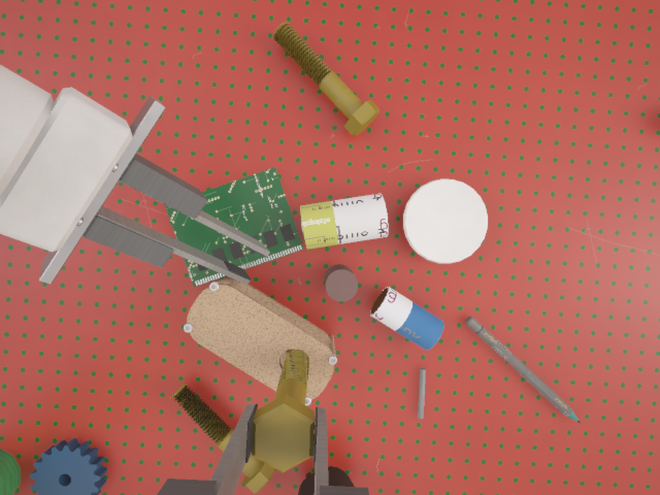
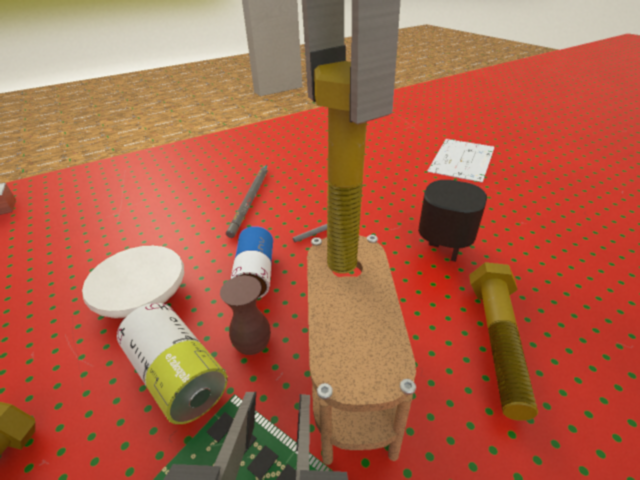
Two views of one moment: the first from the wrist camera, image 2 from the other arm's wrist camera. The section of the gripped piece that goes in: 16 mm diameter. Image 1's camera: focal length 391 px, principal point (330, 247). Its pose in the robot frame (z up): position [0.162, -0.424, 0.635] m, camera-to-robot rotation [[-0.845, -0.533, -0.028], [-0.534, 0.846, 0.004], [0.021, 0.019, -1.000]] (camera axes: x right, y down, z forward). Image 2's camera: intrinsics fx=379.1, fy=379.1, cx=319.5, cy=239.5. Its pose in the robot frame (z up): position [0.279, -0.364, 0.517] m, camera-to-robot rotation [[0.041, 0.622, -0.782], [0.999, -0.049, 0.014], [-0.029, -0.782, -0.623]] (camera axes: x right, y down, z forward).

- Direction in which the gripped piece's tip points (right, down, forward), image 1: [-0.02, -0.05, 1.00]
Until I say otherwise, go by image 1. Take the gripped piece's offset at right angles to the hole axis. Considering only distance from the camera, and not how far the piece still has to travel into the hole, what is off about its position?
It is too close to the camera
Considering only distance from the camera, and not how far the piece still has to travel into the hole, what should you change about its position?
Move it farther from the camera
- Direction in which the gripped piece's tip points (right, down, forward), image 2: [0.01, 0.79, 0.61]
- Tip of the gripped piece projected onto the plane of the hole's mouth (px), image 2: (342, 264)
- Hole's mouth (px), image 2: (347, 267)
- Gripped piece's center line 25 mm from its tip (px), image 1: (294, 375)
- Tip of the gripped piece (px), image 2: (342, 264)
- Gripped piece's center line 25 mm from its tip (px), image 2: (343, 224)
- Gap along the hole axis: 0.3 mm
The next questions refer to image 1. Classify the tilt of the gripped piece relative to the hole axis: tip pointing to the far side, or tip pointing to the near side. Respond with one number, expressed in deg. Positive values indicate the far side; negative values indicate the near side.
-1.5
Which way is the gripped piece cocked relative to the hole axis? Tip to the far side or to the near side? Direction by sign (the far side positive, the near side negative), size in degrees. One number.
-1.5
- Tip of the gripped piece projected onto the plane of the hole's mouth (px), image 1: (297, 360)
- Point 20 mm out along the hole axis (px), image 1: (289, 372)
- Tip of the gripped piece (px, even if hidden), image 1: (297, 360)
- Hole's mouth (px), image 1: (291, 361)
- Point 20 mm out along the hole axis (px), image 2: (347, 237)
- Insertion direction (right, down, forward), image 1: [-0.02, -0.02, 1.00]
